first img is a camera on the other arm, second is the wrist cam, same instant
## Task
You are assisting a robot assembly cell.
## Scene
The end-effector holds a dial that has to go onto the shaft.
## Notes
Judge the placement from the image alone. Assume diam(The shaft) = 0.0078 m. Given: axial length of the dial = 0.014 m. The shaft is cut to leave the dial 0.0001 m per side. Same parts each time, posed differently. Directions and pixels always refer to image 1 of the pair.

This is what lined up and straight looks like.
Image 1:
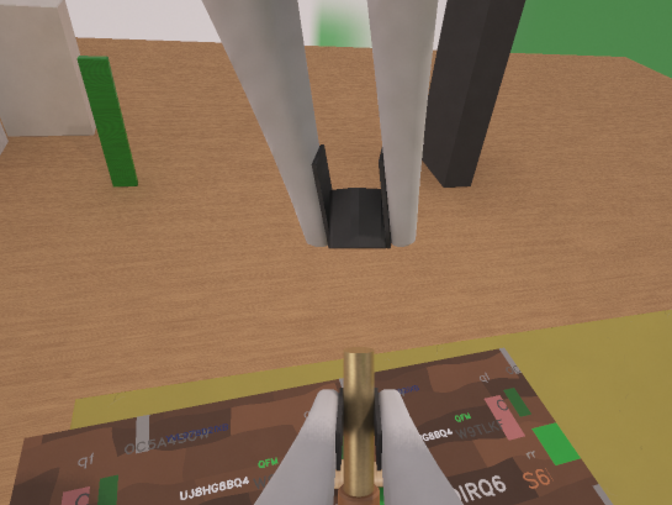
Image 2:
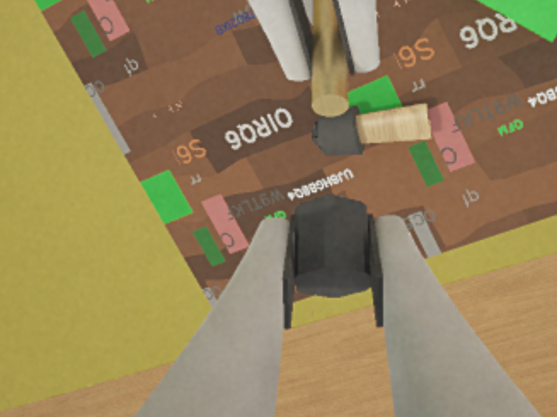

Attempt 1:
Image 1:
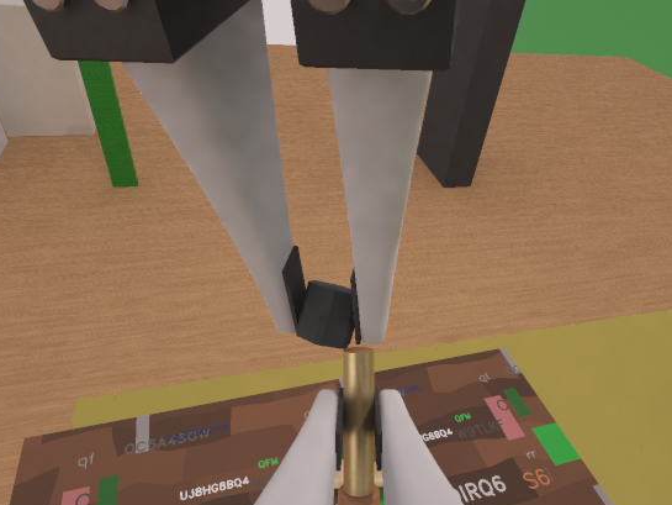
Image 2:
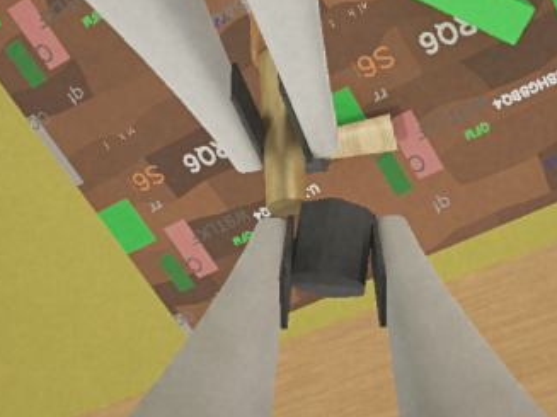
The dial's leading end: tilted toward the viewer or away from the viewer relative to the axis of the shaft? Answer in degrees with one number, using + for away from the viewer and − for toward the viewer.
2

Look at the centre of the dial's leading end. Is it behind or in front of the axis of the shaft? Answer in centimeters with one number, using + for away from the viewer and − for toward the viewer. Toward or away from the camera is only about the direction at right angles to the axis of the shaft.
0.23

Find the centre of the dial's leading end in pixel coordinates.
(323, 339)

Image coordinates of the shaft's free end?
(358, 350)

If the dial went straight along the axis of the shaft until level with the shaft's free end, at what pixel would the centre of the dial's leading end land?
(323, 348)

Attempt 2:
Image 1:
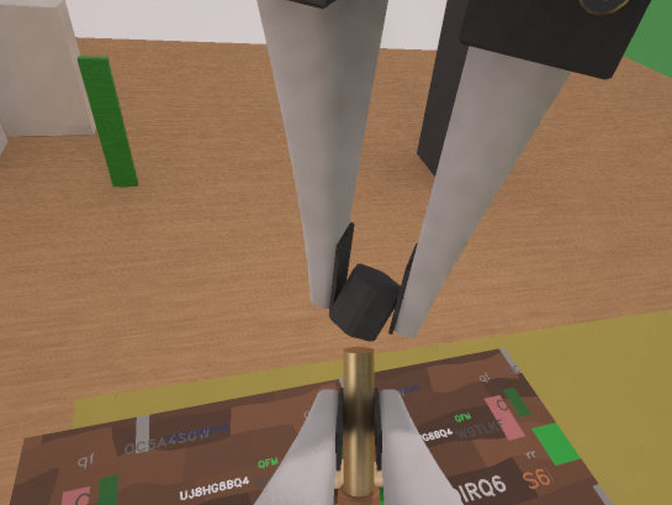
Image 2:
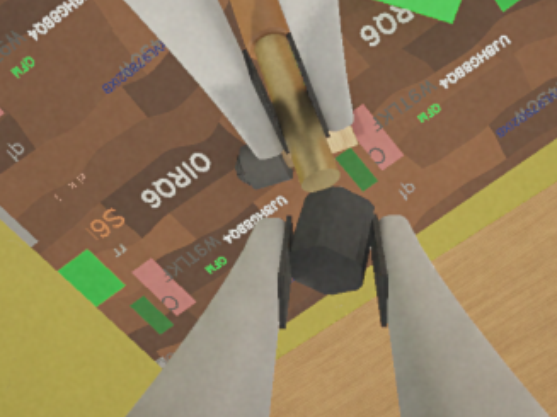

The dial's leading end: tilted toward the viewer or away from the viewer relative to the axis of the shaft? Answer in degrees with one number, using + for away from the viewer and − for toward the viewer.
20

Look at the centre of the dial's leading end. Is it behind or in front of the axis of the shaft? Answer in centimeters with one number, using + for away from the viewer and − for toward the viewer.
0.27

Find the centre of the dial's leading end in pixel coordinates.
(353, 324)

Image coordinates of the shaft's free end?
(358, 350)

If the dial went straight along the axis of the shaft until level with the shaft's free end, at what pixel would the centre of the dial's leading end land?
(353, 347)

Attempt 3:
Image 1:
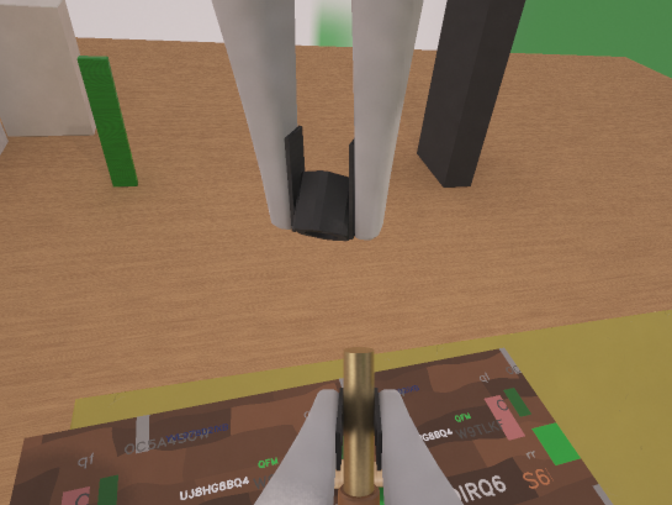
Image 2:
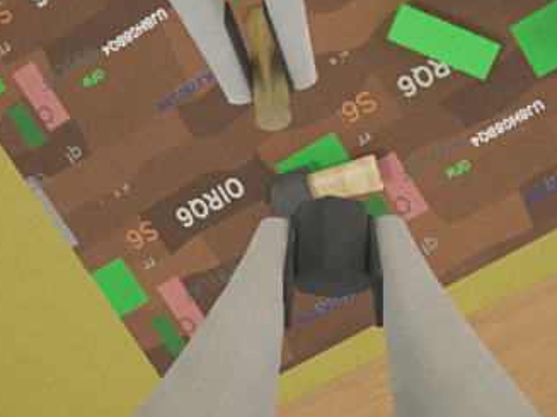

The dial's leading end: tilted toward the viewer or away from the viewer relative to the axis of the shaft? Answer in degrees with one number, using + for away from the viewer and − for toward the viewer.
-6

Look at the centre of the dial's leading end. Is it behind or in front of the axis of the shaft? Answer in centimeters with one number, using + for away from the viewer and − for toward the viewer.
-0.02

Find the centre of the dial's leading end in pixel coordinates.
(321, 235)

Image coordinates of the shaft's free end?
(358, 350)

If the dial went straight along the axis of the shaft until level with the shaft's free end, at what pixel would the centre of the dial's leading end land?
(322, 350)

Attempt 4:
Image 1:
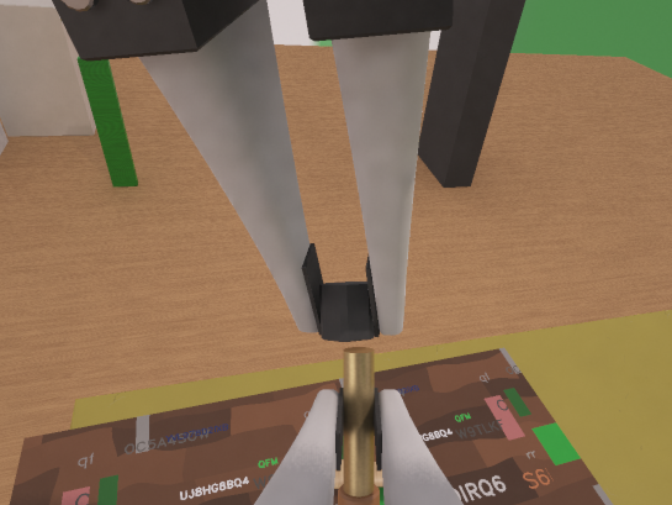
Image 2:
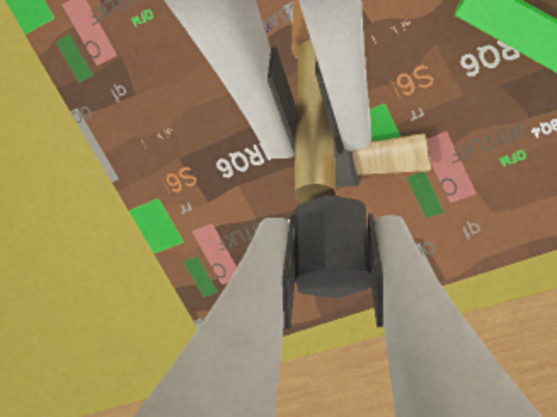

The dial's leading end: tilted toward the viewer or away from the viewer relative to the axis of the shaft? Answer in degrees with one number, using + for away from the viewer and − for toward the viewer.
0

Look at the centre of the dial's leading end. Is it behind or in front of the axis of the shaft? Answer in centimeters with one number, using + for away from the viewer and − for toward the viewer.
0.26

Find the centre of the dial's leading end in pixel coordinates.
(349, 336)

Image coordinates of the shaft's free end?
(358, 350)

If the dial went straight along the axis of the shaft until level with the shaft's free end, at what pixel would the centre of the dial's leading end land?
(349, 347)
